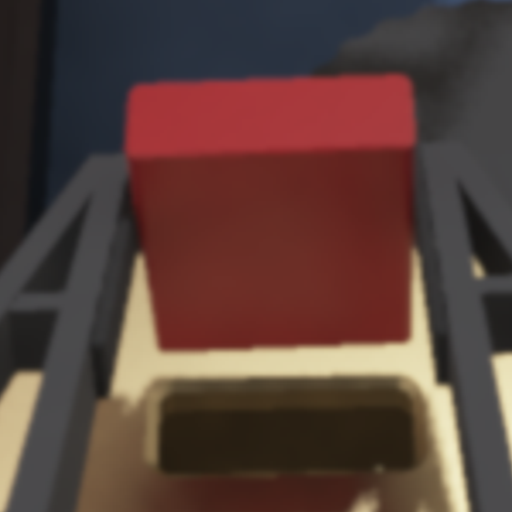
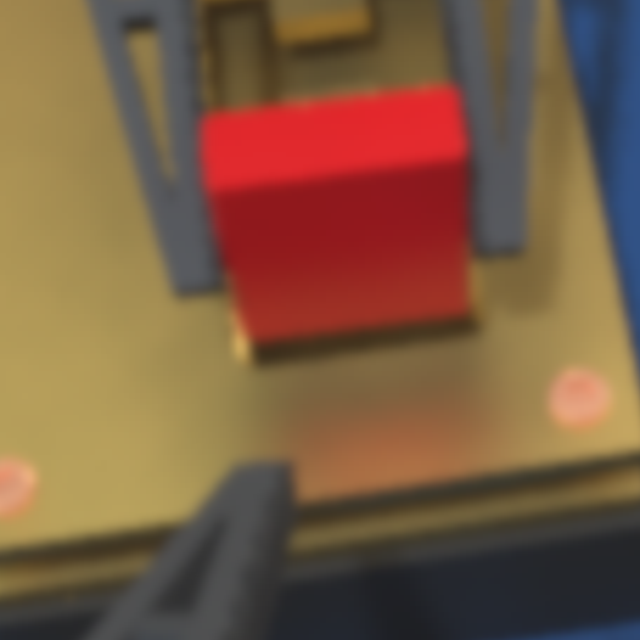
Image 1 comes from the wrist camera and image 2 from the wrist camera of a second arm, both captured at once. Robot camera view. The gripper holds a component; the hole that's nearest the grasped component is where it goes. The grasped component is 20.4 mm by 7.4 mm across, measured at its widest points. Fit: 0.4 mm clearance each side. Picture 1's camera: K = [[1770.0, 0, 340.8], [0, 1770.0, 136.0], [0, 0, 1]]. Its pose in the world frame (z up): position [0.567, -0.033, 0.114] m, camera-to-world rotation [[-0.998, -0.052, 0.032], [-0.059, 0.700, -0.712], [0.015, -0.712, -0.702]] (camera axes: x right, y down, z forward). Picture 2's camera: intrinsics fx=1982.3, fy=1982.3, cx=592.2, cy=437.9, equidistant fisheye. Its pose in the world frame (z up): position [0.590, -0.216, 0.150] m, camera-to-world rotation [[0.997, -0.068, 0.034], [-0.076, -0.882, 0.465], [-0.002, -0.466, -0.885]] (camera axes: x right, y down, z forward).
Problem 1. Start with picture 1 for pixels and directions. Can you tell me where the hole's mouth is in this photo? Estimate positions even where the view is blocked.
[286, 424]

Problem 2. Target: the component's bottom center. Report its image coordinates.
[284, 314]

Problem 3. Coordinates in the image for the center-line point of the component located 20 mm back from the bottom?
[272, 140]

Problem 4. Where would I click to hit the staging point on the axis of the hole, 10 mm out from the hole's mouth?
[285, 347]

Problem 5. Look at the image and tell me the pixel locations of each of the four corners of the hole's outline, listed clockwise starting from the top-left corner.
[158, 386], [412, 381], [418, 463], [154, 469]

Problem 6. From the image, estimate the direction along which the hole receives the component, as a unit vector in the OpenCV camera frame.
[-0.01, 0.71, 0.70]

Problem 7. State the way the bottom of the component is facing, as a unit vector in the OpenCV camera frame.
[0.02, 0.70, 0.71]

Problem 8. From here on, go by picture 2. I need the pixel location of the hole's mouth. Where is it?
[357, 307]

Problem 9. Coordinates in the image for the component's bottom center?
[352, 292]

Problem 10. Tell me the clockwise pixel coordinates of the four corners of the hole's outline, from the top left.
[240, 287], [465, 253], [477, 328], [247, 363]

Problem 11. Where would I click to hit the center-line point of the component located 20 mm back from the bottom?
[334, 155]

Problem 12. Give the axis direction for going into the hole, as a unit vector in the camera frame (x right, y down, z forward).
[0.00, 0.47, 0.88]

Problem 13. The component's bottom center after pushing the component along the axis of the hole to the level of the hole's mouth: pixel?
[362, 345]

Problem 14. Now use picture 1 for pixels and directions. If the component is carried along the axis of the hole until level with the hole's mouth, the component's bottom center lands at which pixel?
[285, 383]

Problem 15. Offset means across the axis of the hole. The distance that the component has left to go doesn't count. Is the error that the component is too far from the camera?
Yes

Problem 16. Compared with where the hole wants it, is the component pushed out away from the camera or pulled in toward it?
Pushed out

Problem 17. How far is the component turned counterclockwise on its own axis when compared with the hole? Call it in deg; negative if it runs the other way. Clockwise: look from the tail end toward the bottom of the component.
0

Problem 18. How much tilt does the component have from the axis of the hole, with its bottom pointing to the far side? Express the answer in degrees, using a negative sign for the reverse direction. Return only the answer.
1

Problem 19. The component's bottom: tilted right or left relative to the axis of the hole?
Right

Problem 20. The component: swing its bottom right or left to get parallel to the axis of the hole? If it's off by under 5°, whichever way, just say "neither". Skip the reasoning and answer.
neither
